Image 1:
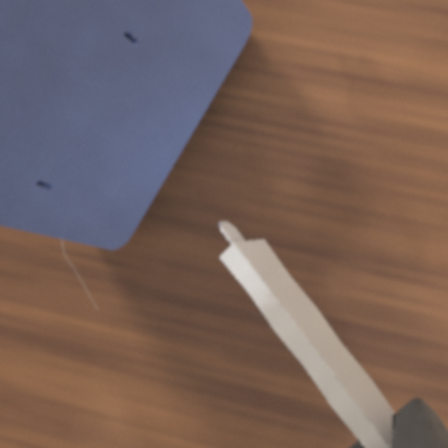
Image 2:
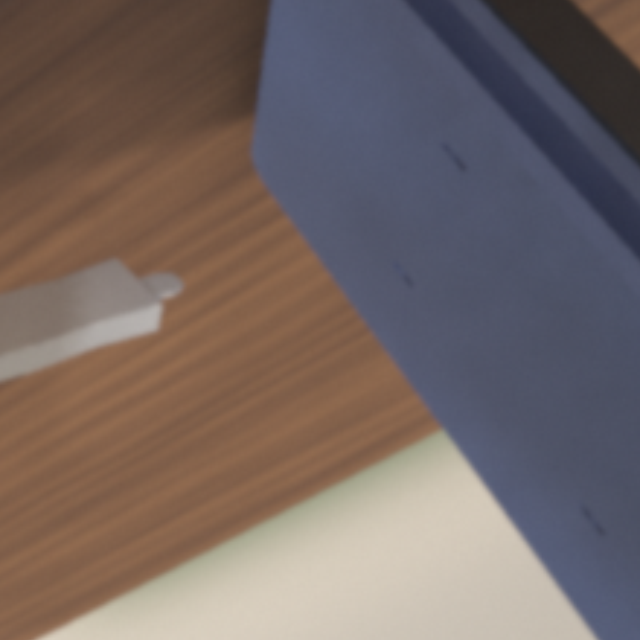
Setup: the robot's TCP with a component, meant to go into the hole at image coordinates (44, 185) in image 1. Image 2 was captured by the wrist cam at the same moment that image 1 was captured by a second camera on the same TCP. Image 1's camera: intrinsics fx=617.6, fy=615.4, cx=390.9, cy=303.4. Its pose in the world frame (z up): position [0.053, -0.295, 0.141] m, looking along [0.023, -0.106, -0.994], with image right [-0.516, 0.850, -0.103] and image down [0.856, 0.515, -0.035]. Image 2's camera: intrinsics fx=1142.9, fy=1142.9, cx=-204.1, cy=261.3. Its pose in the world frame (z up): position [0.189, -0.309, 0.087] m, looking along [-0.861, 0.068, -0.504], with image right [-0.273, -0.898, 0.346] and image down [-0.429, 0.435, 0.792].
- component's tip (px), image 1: [223, 222]
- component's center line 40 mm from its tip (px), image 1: [359, 402]
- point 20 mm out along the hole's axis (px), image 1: [137, 242]
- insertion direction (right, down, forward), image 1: [-0.85, -0.52, 0.11]
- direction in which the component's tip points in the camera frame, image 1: [-0.61, -0.78, 0.11]
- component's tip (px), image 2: [177, 279]
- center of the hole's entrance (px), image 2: [453, 156]
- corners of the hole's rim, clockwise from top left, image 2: [442, 139], [466, 168], [464, 173], [440, 144]
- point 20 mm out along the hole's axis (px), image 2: [281, 237]
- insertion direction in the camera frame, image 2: [0.90, -0.44, -0.07]
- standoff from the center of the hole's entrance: 29.3 mm
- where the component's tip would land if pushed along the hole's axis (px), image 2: [407, 171]
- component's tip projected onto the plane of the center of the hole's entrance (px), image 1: [91, 142]

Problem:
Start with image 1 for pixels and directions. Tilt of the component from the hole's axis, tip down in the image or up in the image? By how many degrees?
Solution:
up, 21°

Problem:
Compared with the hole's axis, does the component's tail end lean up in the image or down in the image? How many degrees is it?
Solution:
down, 21°

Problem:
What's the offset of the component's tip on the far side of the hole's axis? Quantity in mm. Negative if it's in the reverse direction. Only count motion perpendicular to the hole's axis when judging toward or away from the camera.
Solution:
3.7

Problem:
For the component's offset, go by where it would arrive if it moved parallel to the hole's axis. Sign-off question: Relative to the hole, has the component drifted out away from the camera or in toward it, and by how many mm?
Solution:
Out away from the camera, 3.7 mm

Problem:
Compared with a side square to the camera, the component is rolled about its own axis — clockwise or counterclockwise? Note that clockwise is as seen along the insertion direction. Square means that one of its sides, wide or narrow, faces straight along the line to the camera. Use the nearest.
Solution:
counterclockwise

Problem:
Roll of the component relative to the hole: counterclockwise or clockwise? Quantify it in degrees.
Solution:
counterclockwise, 19°

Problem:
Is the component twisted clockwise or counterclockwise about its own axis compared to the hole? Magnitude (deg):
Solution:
counterclockwise, 19°

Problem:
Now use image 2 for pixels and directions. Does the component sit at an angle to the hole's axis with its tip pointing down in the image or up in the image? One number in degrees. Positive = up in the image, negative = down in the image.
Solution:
-6

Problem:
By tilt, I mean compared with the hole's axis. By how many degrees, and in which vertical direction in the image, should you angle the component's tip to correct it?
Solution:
6° up
